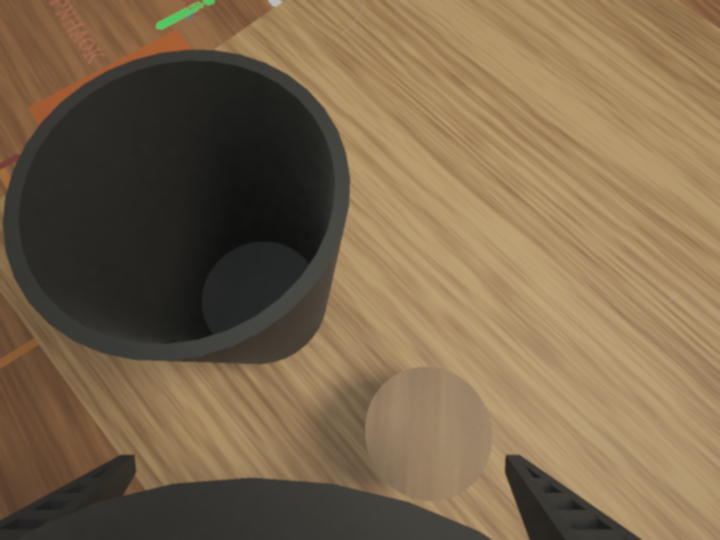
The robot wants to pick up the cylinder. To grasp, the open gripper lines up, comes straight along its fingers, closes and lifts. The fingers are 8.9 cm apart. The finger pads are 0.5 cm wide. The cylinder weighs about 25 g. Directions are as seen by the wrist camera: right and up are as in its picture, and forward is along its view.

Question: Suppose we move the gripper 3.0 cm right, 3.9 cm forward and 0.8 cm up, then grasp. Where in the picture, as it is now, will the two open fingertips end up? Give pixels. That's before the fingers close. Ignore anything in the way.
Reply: (285, 390) and (561, 389)

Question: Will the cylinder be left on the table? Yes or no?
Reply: Yes
